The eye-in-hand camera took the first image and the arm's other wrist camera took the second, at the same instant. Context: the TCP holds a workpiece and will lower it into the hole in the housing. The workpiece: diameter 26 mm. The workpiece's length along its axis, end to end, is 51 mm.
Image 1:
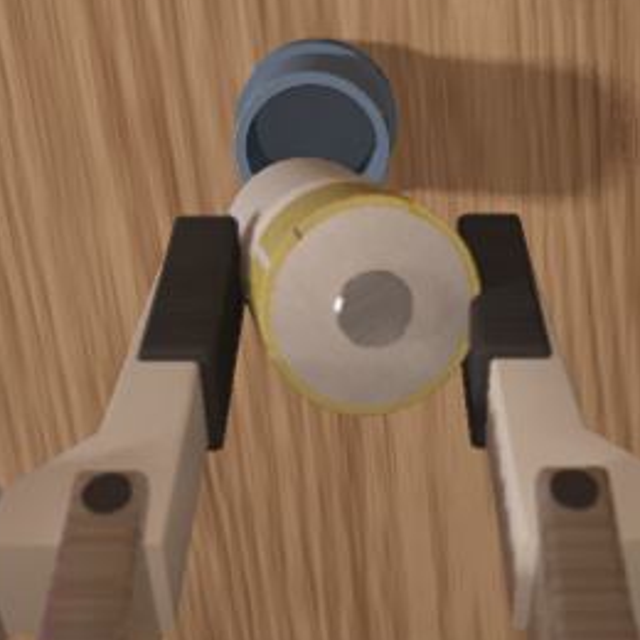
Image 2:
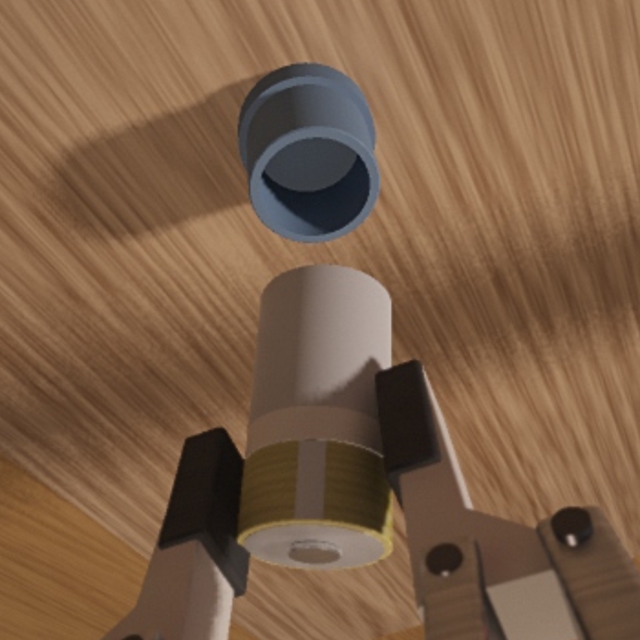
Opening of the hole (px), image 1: (312, 149)
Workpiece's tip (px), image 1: (305, 237)
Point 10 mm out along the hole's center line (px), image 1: (309, 162)
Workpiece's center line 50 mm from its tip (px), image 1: (373, 307)
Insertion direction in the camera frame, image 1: [0.00, -0.30, 0.95]
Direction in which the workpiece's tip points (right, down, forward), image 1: [-0.22, -0.12, 0.97]
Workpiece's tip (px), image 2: (325, 304)
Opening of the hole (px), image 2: (315, 189)
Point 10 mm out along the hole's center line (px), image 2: (318, 212)
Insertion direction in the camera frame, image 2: [-0.10, -0.71, 0.69]
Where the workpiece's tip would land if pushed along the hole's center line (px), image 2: (307, 182)
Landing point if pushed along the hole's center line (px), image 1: (317, 160)
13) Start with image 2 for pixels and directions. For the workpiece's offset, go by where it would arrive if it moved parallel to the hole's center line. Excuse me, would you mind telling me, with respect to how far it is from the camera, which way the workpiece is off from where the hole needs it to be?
Too near the camera
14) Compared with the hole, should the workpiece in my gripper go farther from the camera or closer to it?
It should go farther from the camera.
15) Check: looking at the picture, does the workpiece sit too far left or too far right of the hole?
Too far left
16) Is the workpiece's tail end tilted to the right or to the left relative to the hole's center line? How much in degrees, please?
Left, 9°
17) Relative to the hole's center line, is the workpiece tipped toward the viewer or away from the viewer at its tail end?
Away
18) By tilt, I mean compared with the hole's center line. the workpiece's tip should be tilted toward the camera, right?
no
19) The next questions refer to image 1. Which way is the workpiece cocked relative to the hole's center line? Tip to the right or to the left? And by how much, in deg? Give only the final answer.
Left, 10°
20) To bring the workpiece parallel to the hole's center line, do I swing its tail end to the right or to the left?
Left
